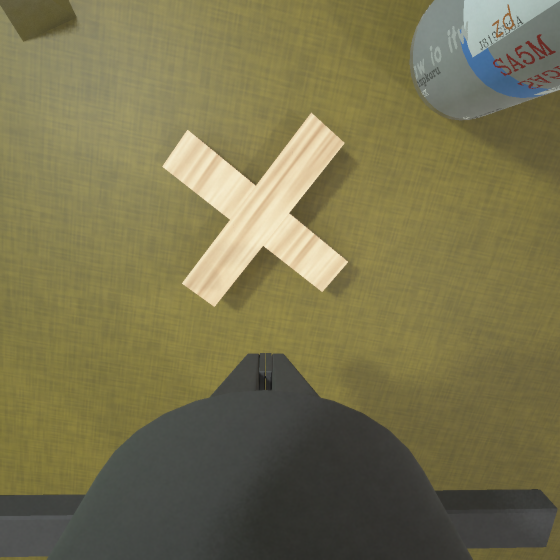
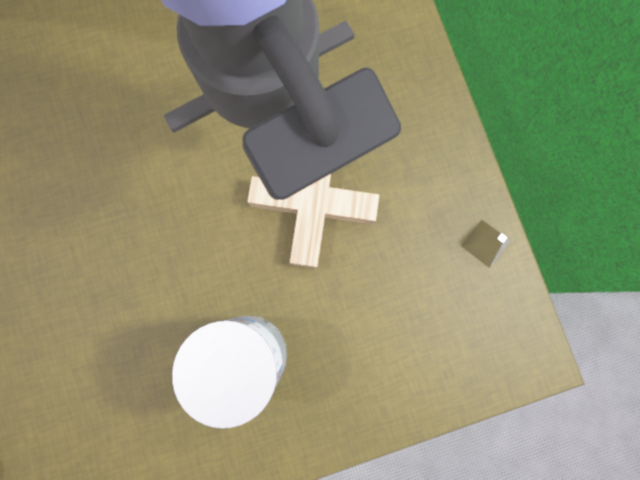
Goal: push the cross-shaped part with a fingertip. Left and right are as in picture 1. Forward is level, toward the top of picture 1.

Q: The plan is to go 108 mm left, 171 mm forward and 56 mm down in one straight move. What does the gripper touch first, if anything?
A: Nothing
